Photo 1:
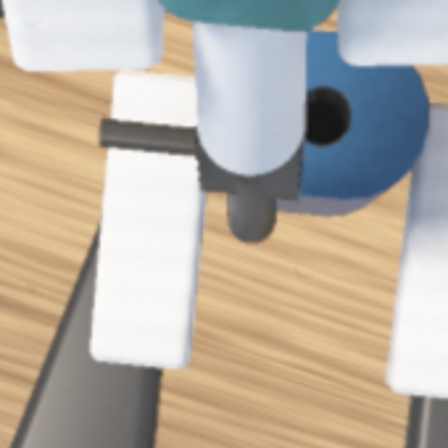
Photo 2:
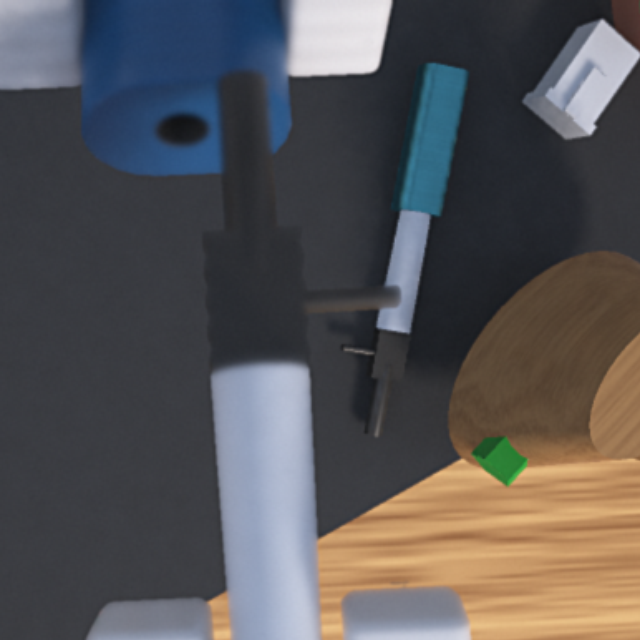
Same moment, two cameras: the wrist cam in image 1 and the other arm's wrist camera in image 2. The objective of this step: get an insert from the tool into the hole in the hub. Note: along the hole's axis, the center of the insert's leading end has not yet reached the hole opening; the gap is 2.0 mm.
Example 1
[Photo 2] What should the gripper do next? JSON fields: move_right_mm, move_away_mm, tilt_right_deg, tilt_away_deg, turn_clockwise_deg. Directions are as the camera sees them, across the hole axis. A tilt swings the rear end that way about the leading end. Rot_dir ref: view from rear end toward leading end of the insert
{"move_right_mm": -4.7, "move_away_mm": 8.1, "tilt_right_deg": -1, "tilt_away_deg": -15, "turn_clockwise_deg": 0}
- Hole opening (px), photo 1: (322, 116)
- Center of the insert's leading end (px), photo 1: (251, 220)
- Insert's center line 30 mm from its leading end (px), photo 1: (250, 72)
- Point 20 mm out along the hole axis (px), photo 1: (331, 89)
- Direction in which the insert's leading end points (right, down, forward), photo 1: [0.03, 0.06, 1.00]
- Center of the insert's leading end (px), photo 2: (241, 80)
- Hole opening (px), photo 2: (182, 130)
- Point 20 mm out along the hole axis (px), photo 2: (190, 356)
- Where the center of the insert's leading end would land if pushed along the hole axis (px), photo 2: (240, 57)
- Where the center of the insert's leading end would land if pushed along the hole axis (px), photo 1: (252, 221)
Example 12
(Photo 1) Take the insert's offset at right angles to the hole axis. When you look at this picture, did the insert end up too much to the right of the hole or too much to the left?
left
